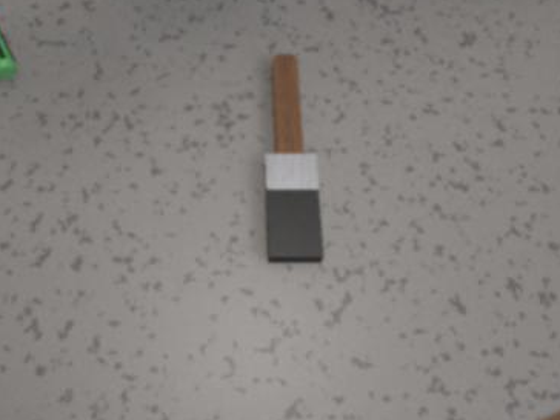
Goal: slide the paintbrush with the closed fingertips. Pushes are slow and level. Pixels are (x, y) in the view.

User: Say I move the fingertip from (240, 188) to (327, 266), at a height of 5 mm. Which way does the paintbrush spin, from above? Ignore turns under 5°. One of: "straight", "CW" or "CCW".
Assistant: CCW
